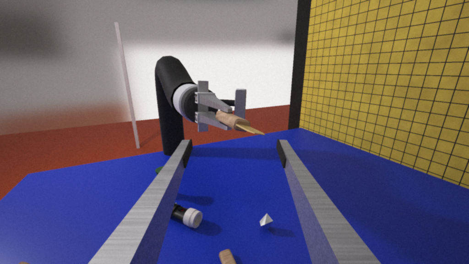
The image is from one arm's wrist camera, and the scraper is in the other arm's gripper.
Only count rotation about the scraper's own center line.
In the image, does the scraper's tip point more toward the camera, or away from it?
Toward
